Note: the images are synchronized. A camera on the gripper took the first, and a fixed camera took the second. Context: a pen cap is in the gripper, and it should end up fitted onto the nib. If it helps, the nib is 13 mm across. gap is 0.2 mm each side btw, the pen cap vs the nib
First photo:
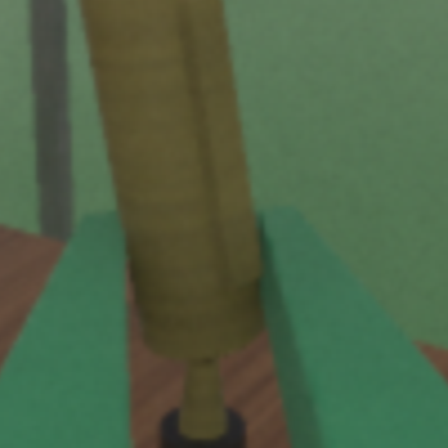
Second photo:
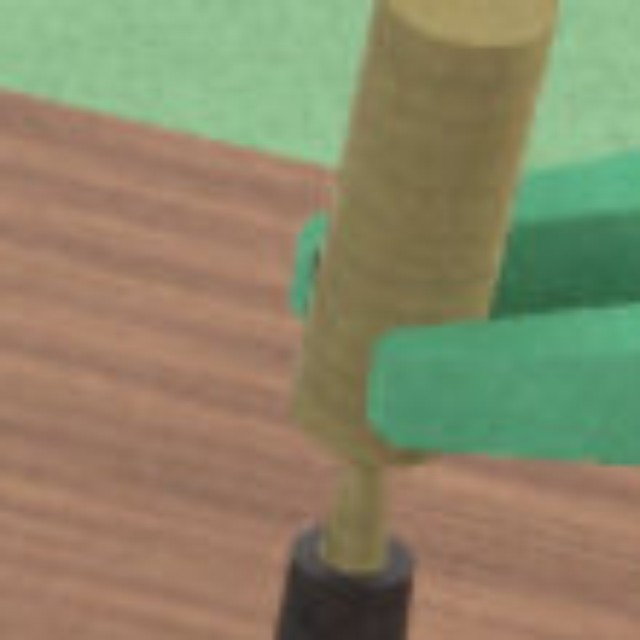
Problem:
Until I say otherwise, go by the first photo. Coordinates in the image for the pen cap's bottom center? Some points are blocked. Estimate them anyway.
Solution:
(204, 329)

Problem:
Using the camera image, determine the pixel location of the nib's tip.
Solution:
(202, 357)

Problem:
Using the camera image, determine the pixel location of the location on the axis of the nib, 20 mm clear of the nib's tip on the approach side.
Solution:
(203, 216)

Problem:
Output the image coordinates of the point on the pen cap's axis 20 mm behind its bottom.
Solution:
(180, 186)

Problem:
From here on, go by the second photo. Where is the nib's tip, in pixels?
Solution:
(367, 458)

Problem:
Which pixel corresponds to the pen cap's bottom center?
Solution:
(374, 417)

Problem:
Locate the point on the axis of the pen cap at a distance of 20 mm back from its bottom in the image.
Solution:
(413, 241)

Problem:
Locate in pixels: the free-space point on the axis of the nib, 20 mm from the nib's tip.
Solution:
(396, 266)

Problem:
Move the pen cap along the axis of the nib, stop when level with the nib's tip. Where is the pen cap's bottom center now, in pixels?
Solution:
(368, 457)

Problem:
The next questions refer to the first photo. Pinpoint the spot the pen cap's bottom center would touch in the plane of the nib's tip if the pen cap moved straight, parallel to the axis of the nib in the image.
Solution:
(204, 358)

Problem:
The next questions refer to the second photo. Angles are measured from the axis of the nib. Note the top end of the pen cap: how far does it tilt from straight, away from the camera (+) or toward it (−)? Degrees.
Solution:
-8°

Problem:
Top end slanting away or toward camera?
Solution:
toward
